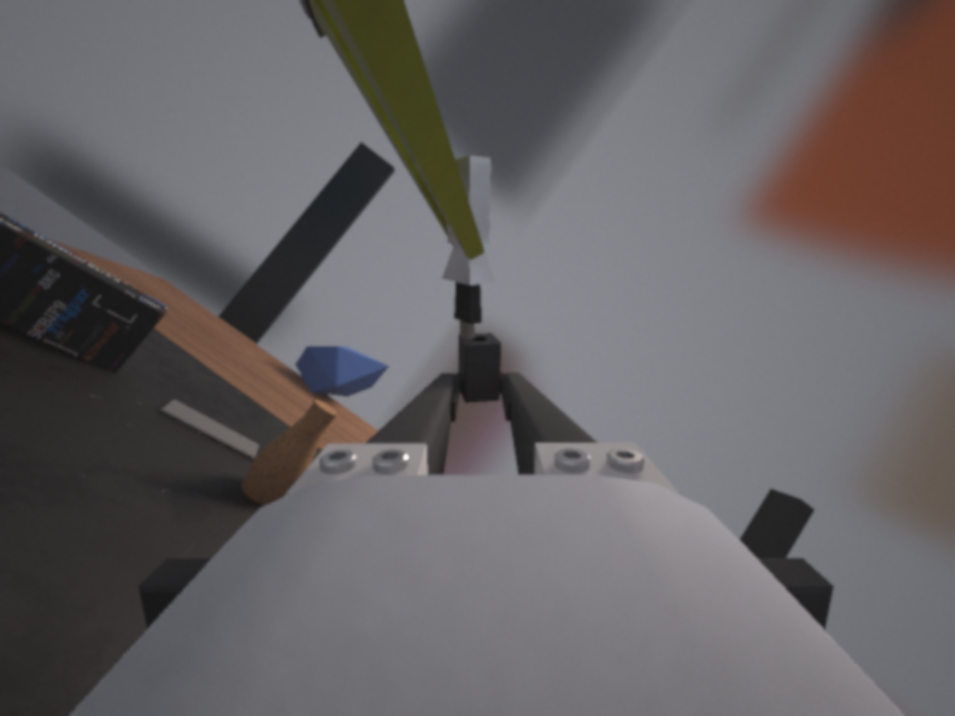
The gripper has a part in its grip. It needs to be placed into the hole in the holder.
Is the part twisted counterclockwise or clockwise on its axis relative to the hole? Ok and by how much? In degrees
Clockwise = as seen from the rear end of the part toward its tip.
Can't tell exactly from this view: probably between 9° clockwise and 30° counterclockwise. A closer look or another angle would help.
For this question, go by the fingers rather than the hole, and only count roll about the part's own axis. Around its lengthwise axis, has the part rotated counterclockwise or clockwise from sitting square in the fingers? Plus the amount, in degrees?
Unclear from this view: somewhere between 14° counterclockwise and 52° counterclockwise. I'd look again from closer, or from another side.
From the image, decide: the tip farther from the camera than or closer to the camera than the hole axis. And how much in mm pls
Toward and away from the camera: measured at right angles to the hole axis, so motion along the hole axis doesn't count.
Unclear from this view: somewhere between 4.0 mm closer and 7.0 mm farther. A closer look or another angle would help.
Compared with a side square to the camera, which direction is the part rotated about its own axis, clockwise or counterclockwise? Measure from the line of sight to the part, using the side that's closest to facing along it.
counterclockwise
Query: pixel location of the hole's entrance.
(479, 338)
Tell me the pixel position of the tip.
(467, 336)
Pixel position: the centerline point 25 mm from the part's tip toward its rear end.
(467, 272)
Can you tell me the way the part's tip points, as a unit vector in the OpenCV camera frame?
[-0.01, 0.96, 0.30]
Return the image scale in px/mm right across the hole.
2.5
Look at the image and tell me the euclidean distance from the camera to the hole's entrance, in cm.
16.6 cm
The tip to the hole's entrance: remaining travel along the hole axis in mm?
1.1 mm
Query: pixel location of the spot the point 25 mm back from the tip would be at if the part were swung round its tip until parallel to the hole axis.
(467, 272)
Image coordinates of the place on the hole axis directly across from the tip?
(479, 336)
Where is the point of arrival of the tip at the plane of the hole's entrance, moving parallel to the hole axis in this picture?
(467, 338)
